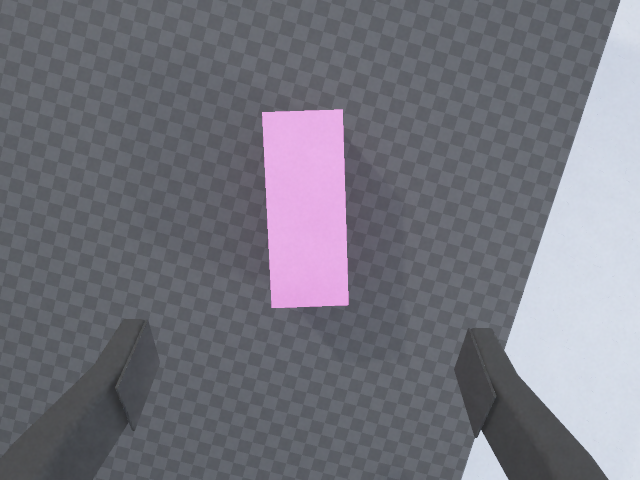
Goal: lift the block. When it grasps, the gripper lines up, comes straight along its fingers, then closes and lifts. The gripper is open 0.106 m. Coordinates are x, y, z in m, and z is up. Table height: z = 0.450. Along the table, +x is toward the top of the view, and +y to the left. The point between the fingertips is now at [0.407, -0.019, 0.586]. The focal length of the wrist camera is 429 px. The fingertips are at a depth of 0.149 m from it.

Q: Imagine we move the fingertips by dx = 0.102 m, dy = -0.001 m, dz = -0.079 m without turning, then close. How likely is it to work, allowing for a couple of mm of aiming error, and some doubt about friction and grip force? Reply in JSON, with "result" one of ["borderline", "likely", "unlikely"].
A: {"result": "borderline"}
